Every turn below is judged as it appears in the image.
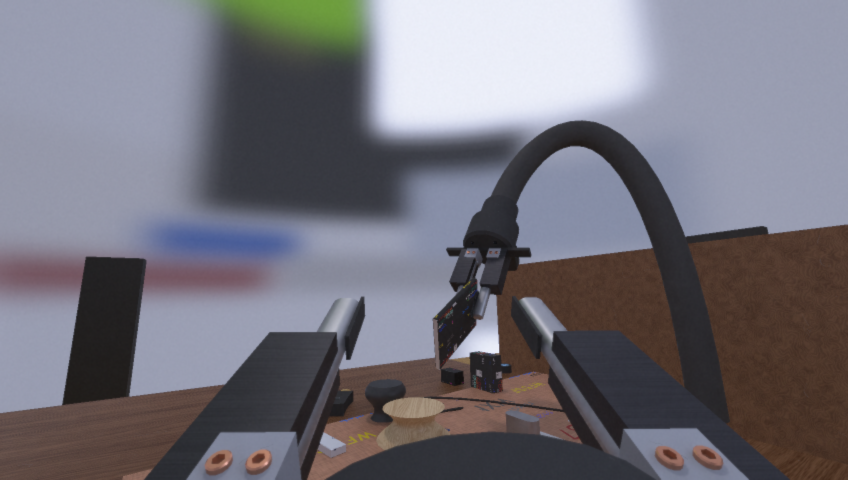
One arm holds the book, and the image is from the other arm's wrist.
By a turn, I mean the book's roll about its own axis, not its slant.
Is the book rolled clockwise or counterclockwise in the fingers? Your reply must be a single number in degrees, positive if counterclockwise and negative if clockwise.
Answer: -13
